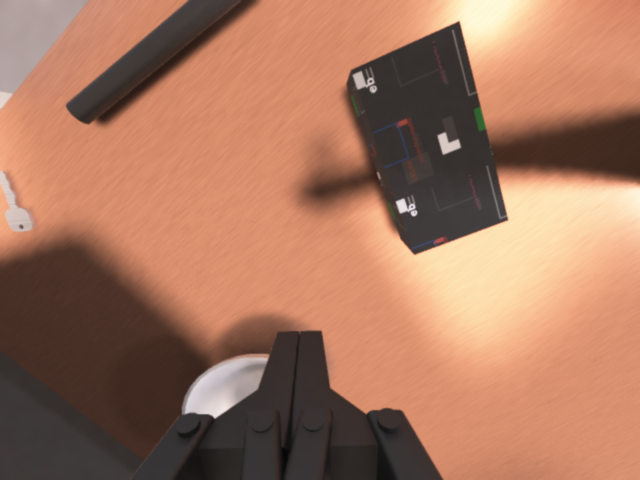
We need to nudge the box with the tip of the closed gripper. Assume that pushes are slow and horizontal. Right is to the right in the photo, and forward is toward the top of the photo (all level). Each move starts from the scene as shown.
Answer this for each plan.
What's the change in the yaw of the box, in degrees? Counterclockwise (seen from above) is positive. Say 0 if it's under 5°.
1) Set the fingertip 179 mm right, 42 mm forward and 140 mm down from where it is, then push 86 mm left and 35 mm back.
-33
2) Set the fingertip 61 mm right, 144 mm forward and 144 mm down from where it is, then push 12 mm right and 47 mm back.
0
